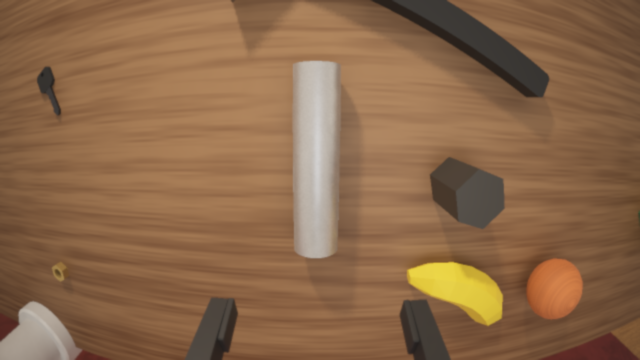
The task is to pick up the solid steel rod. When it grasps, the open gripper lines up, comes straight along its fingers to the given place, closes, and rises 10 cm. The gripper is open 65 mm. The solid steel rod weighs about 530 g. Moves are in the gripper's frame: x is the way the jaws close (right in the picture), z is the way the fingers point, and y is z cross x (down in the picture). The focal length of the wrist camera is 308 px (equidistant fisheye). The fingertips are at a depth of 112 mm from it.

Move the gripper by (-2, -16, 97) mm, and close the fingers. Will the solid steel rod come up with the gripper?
Yes
